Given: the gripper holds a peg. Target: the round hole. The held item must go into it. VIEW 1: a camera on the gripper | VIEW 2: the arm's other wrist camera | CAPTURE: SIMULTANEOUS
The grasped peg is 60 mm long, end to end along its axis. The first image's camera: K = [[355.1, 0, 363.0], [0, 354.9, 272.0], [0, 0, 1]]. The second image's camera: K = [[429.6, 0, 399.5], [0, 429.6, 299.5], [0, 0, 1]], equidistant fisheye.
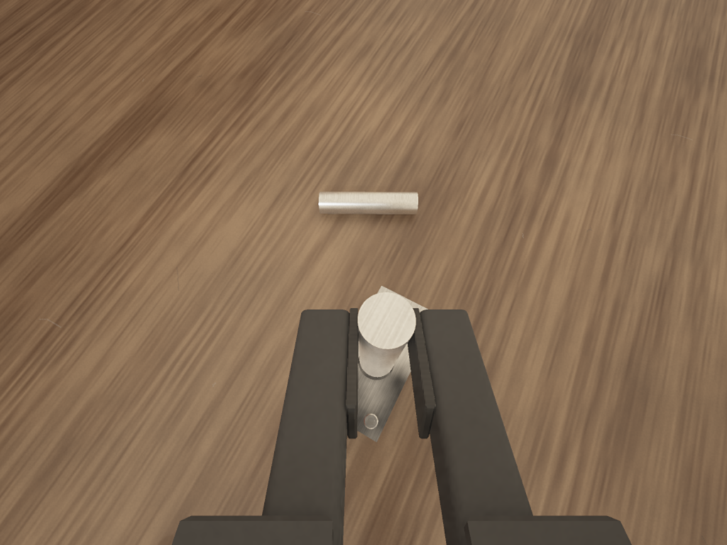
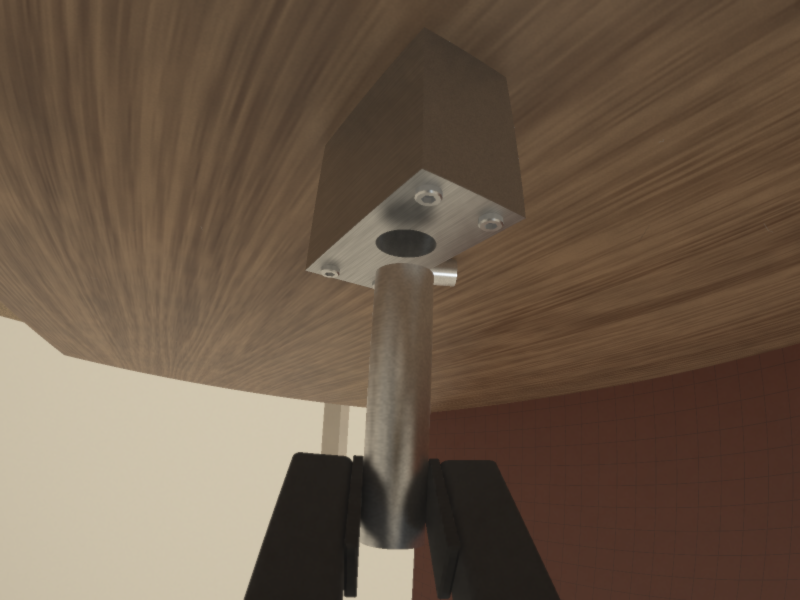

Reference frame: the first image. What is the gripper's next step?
It's lined up and straight, so guide it straight in.

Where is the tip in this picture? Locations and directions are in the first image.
(377, 358)

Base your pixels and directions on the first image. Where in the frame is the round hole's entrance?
(376, 361)

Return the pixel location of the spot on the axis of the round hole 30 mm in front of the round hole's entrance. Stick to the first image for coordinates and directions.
(379, 348)

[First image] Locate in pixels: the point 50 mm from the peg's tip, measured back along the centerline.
(384, 329)

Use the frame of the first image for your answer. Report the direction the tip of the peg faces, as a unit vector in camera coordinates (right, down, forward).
[0.00, 0.38, 0.93]

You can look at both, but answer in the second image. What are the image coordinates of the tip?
(404, 275)

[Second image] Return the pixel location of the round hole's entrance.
(405, 244)

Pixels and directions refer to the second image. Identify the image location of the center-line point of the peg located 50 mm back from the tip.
(394, 495)

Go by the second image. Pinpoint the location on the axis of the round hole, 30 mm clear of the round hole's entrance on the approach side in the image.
(400, 366)

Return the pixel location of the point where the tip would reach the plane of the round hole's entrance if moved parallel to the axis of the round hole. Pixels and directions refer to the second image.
(405, 244)

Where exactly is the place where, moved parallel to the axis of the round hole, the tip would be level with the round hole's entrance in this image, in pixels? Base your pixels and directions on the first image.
(376, 361)
